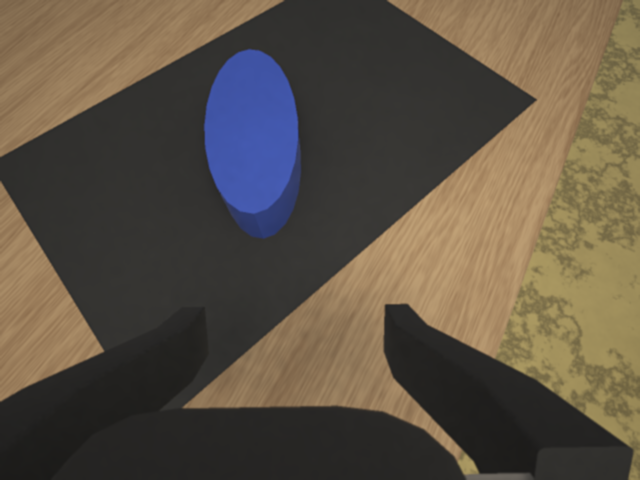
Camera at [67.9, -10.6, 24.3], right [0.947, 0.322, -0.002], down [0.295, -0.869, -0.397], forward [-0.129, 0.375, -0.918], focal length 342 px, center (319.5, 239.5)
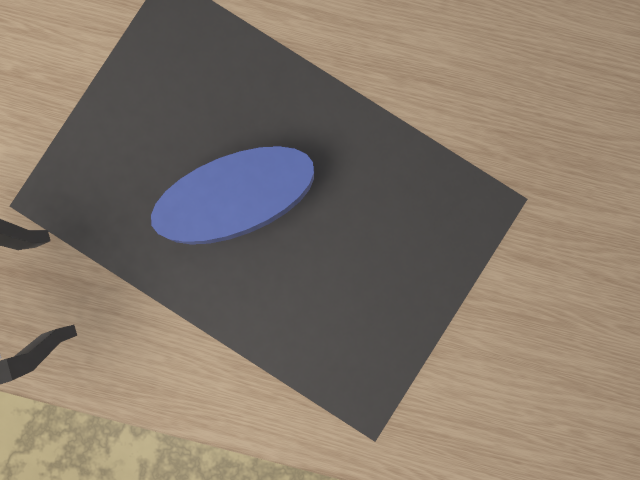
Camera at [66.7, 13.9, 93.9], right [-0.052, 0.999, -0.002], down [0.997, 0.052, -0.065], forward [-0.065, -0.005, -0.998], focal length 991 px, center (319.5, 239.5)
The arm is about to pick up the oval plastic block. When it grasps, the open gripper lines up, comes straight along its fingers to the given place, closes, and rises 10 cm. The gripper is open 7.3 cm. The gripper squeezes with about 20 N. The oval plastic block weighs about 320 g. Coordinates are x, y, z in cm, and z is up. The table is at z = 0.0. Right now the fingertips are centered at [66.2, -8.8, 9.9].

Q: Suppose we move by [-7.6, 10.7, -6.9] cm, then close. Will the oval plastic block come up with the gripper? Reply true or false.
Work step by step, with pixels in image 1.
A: Open fingertips: [207, 172] and [305, 171]
Their height above the table: 3.0 cm
Way in: clear.
The fingers overlap it by 2.1 cm from their tips.
Width at the pads: 6.4 cm
Once gripped, the pads press on it about 10° from head-on.
Weight: about 320 g
Center of mass: [256, 139]
The pads can hold that.
Answer: true
